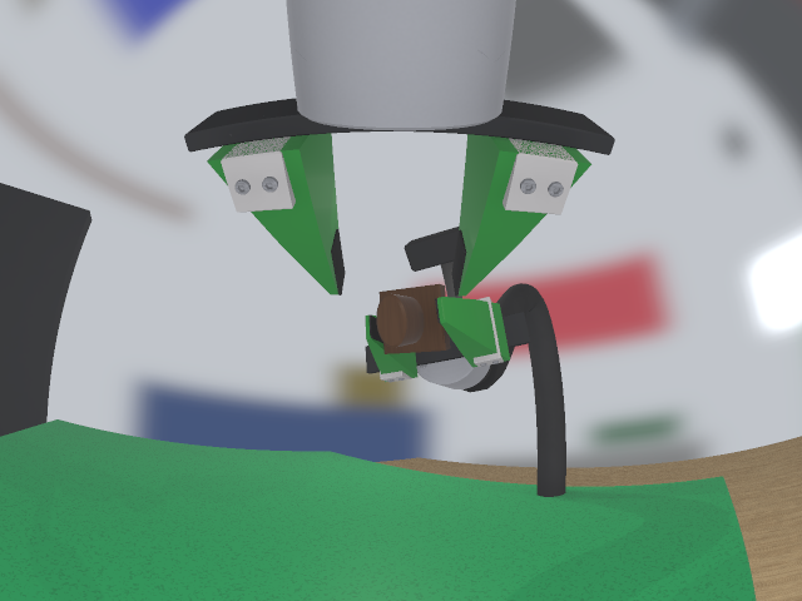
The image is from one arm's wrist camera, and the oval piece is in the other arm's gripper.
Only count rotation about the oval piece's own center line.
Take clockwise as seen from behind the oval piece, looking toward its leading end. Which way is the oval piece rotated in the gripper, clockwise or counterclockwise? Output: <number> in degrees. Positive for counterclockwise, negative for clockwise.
7

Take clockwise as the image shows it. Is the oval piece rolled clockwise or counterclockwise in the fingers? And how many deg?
Clockwise, 7°

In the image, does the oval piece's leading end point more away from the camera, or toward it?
Toward
